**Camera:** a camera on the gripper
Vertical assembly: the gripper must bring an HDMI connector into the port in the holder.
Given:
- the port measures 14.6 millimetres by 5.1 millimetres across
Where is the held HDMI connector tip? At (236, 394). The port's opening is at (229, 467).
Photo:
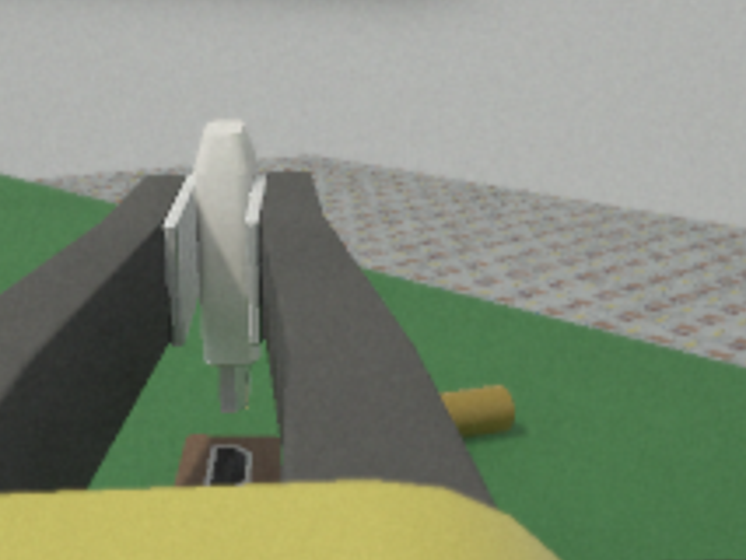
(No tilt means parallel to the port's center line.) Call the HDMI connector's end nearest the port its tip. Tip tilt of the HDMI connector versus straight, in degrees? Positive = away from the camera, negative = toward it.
+5.3°
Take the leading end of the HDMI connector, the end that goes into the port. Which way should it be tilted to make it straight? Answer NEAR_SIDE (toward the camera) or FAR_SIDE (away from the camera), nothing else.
NEAR_SIDE
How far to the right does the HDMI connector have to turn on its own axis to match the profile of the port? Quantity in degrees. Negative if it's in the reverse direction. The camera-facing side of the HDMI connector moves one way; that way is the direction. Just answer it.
1.2
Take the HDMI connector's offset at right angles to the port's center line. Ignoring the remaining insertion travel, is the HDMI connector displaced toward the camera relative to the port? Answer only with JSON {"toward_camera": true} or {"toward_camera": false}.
{"toward_camera": false}
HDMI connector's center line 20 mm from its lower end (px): (231, 285)
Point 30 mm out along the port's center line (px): (235, 282)
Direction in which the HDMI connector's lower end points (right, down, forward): [0.02, 0.98, 0.21]
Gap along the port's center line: 5.7 mm
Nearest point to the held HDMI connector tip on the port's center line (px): (230, 432)
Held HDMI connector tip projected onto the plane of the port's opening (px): (235, 425)
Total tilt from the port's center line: 6.8°
